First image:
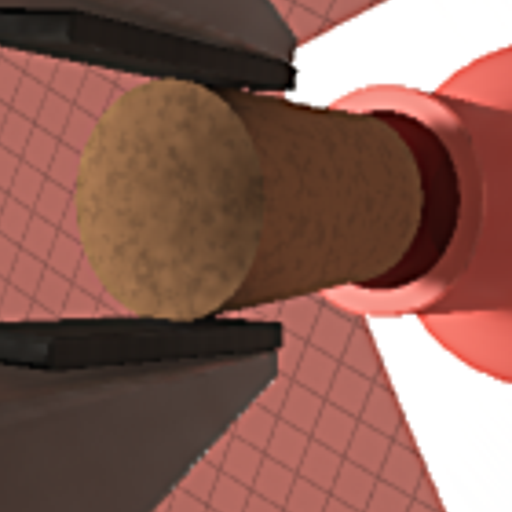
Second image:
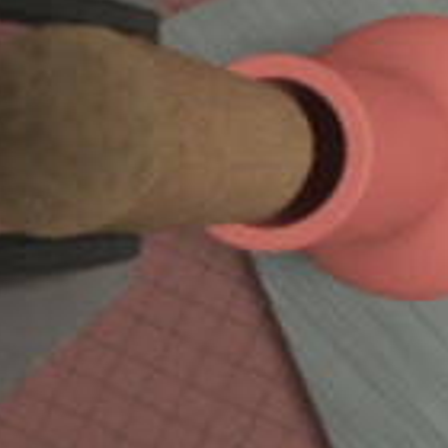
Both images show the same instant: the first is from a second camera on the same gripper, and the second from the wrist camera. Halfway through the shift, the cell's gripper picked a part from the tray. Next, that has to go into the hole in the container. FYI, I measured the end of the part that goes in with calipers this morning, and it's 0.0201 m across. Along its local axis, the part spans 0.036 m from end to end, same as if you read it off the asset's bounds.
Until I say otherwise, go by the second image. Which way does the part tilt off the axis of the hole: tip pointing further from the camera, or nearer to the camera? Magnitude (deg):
1° further
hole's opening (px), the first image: [379, 200]
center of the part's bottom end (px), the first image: [348, 197]
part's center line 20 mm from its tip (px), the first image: [256, 199]
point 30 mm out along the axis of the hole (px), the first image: [249, 188]
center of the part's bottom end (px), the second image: [239, 151]
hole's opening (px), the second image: [269, 152]
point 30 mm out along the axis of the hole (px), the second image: [140, 148]
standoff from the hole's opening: 8 mm
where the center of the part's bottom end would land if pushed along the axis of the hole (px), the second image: [269, 152]
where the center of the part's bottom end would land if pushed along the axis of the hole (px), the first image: [380, 200]
